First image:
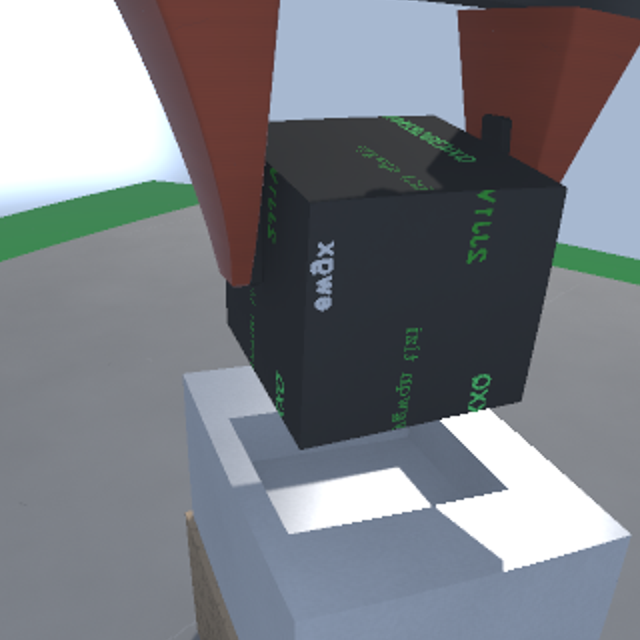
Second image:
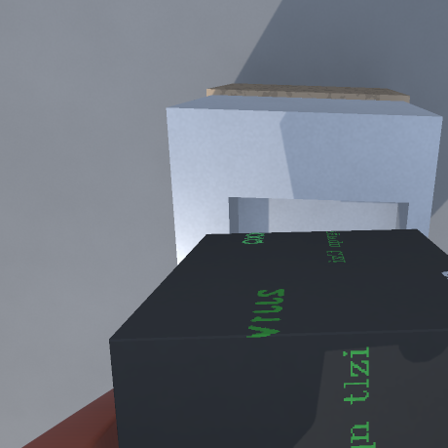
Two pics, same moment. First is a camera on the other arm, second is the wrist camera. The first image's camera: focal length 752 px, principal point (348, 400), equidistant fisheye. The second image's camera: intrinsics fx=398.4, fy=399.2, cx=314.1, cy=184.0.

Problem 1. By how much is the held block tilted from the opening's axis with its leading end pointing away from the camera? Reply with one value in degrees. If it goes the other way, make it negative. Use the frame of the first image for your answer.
8.9
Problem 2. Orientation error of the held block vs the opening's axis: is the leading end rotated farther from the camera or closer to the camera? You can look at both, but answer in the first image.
Farther
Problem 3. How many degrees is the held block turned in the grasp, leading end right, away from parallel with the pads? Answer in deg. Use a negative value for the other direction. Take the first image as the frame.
2.2
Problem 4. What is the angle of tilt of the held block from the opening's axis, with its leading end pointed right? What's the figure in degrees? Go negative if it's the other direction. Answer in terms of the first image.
-2.0
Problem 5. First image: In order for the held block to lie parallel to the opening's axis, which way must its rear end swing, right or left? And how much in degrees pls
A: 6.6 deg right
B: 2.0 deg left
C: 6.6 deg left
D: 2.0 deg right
B
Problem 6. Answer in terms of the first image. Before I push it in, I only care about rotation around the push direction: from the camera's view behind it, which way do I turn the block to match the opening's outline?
Clockwise
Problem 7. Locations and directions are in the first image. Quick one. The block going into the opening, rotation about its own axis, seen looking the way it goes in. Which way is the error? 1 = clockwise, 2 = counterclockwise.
2
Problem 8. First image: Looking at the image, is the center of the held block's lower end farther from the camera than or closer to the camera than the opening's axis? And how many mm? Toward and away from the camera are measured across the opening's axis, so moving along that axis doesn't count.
0.3 mm farther
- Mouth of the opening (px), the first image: (360, 452)
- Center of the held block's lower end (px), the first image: (366, 360)
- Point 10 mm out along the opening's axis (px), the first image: (363, 402)
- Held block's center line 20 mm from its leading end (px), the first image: (376, 251)
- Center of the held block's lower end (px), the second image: (314, 330)
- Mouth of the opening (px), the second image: (315, 280)
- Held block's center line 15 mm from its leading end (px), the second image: (317, 380)
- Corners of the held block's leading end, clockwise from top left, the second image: (206, 233), (416, 228), (413, 419), (217, 427)
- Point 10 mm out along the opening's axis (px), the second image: (315, 305)
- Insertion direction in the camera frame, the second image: [0.00, -0.28, 0.96]
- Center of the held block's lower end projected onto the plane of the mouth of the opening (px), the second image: (314, 281)
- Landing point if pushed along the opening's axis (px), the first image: (361, 451)
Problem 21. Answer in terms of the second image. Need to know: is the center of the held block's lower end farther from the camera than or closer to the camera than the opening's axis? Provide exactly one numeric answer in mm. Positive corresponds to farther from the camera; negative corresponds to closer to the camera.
0.2
